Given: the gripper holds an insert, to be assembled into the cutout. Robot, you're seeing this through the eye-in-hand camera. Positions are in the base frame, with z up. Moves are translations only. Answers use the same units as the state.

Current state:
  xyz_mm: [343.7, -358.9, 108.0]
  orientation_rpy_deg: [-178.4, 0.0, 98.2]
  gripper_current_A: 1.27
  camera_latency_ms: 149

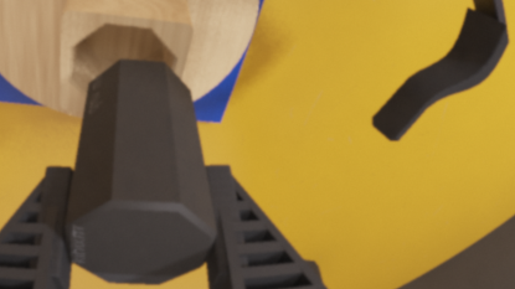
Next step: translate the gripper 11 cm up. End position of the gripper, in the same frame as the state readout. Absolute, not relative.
[343.7, -358.9, 218.0]
